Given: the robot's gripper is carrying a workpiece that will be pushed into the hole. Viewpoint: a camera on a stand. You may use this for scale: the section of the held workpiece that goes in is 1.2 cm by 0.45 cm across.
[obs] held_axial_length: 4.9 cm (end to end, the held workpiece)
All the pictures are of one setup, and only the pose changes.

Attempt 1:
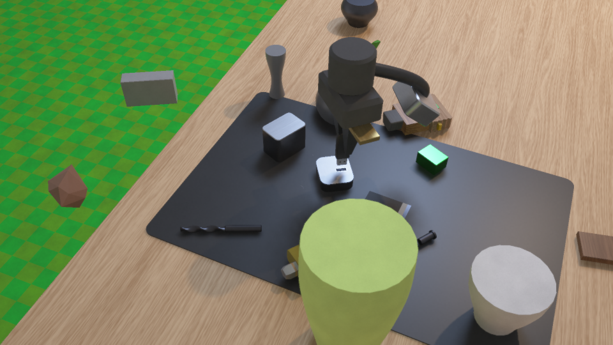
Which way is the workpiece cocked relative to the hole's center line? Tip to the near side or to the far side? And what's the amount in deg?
0°
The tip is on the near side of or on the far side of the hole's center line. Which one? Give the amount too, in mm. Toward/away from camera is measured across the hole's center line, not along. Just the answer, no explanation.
0.0 mm
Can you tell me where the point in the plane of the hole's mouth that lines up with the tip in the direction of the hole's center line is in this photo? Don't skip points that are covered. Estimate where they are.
[341, 169]

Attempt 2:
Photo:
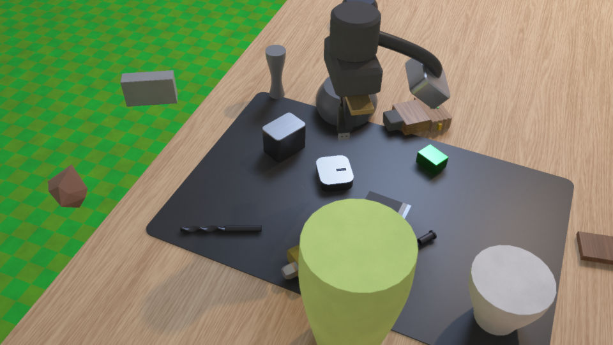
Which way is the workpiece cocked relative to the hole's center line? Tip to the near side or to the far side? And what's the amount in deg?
0°
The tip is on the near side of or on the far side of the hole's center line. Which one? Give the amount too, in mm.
0.0 mm
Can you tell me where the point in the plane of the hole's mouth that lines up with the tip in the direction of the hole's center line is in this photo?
[341, 169]

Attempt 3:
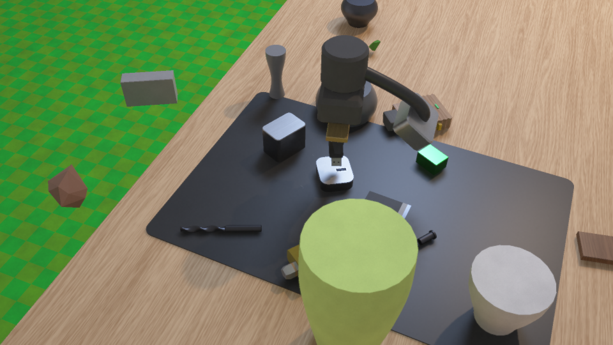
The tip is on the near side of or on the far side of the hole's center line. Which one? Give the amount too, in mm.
Near side, 1.9 mm
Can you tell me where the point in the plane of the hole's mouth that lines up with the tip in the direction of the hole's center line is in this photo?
[336, 170]

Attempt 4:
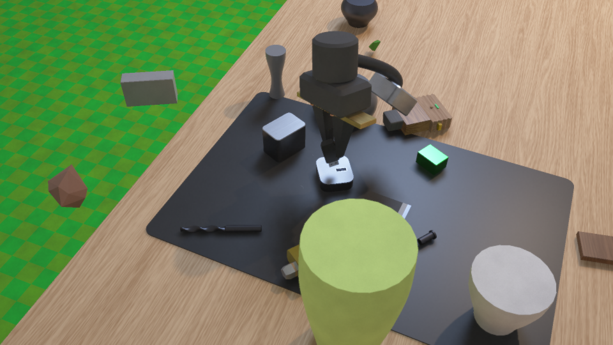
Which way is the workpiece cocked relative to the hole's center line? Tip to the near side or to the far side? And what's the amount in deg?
Far side, 16°
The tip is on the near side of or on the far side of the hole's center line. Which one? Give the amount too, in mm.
Near side, 3.8 mm
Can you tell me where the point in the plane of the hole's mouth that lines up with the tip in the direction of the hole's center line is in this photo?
[333, 171]

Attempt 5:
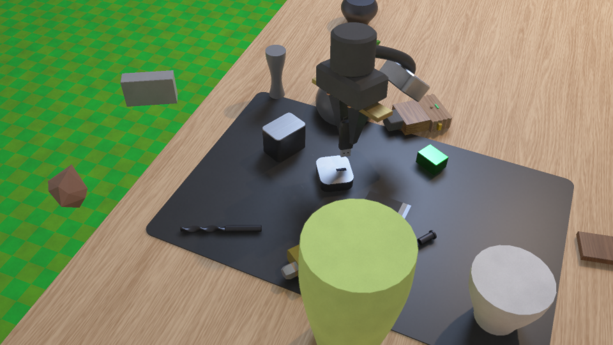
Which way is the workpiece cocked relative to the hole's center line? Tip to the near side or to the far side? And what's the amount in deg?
Near side, 7°
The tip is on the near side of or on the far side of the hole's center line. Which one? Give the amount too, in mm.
Far side, 12.1 mm
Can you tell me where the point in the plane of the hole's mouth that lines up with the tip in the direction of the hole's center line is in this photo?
[344, 162]
